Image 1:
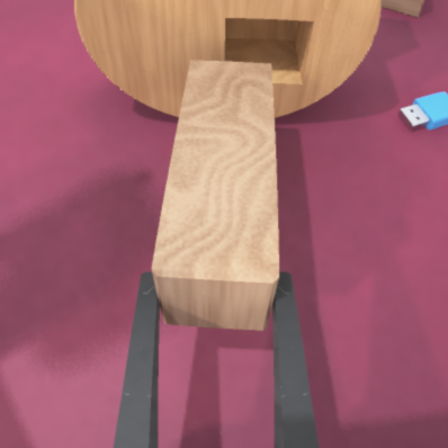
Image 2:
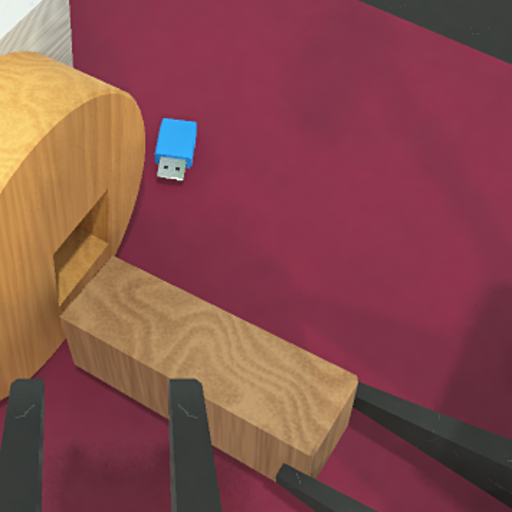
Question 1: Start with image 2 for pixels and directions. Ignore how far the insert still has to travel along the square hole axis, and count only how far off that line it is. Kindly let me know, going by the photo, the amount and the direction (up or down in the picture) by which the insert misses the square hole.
Down, 18 mm
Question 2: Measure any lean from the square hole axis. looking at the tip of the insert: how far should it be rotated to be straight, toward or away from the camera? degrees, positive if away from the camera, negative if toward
-9°
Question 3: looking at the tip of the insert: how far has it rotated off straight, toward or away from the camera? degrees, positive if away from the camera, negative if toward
+9°
